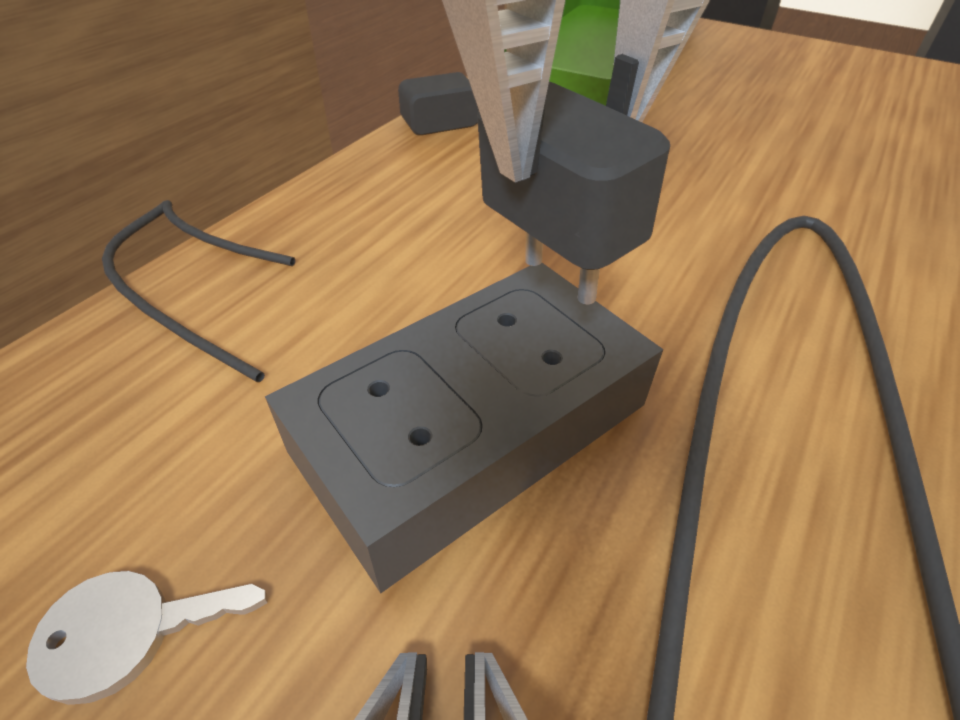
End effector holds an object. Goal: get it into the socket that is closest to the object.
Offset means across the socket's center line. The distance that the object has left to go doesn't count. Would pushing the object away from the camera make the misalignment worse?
No
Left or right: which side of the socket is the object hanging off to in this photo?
right
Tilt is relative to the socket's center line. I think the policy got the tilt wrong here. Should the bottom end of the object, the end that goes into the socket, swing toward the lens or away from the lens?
toward
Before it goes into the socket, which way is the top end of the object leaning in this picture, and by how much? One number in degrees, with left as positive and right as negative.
3°
